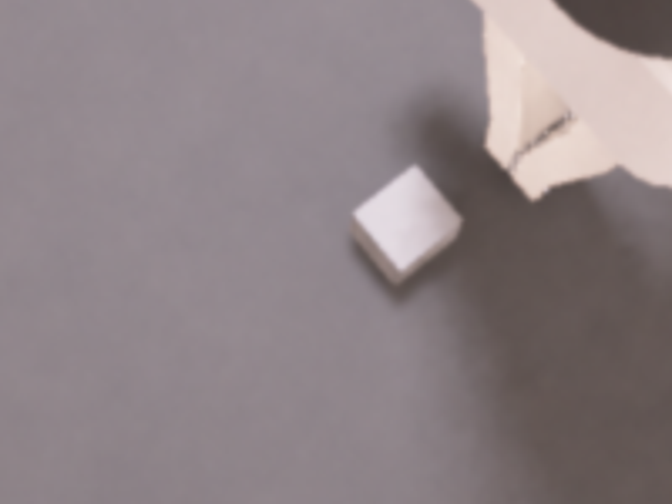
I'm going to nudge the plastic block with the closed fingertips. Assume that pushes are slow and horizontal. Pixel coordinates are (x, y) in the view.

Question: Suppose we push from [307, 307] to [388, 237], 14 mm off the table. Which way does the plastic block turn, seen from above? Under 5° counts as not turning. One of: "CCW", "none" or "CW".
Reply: none
